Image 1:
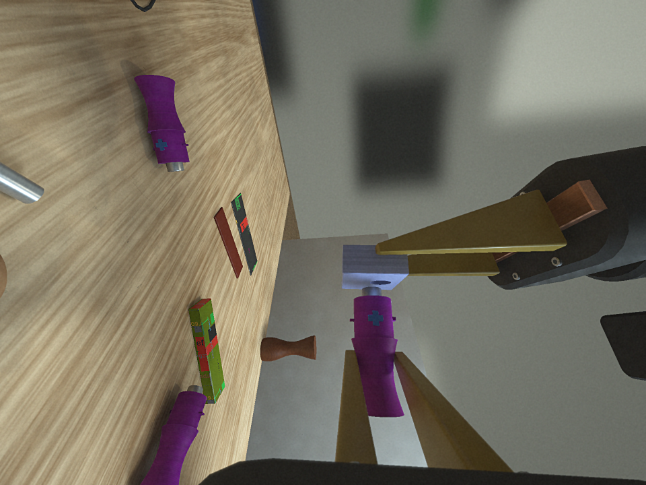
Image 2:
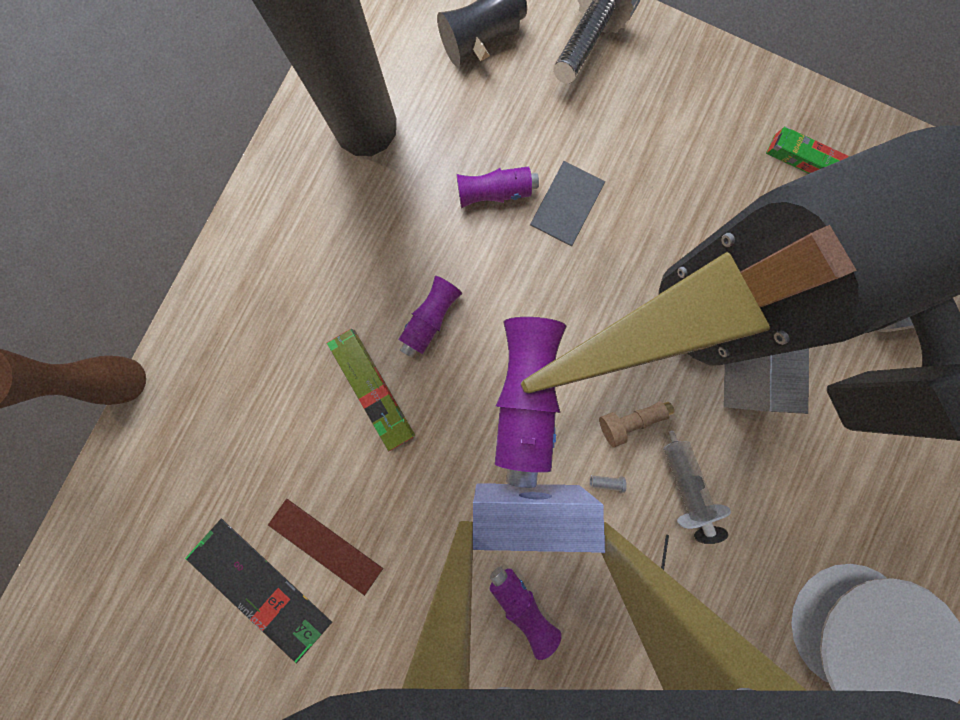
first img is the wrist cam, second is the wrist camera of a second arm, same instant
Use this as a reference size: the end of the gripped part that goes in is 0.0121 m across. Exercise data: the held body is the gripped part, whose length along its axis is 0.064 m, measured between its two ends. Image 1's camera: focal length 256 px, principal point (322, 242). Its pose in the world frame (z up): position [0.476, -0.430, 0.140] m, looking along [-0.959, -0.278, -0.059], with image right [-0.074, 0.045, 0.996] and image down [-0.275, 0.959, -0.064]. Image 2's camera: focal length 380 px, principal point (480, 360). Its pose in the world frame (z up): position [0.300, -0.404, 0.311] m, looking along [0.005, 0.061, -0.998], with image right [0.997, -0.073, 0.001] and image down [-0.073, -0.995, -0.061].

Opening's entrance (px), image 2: (535, 495)
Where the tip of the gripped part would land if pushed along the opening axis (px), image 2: (521, 492)
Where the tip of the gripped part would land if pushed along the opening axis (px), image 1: (371, 284)
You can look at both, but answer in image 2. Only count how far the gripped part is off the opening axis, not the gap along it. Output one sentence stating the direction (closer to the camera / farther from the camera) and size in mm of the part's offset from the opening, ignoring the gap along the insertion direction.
The part is 4.4 mm farther from the camera.
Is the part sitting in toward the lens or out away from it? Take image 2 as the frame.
out
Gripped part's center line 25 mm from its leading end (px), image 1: (373, 331)
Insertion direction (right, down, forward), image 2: [-0.01, 0.99, -0.13]
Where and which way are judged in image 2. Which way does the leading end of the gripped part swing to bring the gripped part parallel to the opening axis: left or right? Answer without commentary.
Right
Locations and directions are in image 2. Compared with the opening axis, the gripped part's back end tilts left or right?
Right
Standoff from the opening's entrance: 3.1 mm
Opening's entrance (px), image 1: (380, 282)
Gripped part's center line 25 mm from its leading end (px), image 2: (526, 420)
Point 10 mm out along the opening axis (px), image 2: (535, 468)
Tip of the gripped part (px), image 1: (371, 289)
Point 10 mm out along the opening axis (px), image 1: (381, 299)
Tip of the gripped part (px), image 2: (521, 484)
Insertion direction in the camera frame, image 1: [0.03, -0.94, 0.35]
